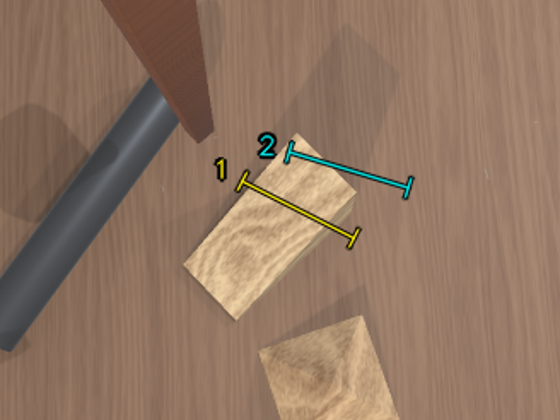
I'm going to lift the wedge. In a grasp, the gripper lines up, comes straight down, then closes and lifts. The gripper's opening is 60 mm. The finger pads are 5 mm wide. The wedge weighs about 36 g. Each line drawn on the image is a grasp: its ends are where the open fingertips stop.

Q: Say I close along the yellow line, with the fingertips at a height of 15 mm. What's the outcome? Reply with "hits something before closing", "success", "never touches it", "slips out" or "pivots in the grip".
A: success
